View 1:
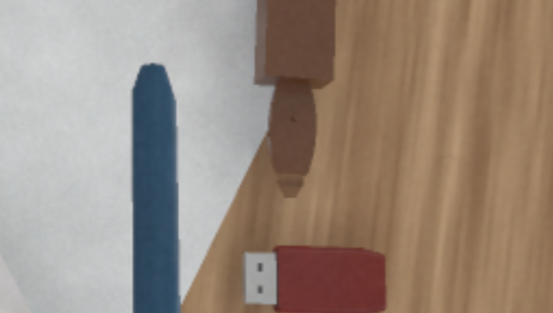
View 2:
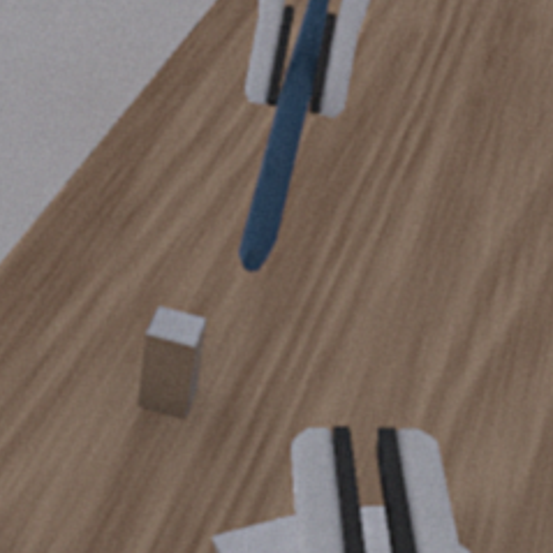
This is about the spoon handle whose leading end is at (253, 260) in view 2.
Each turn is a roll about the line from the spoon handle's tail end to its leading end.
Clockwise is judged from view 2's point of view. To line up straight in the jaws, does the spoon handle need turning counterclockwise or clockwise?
counterclockwise
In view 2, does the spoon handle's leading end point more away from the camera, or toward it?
toward
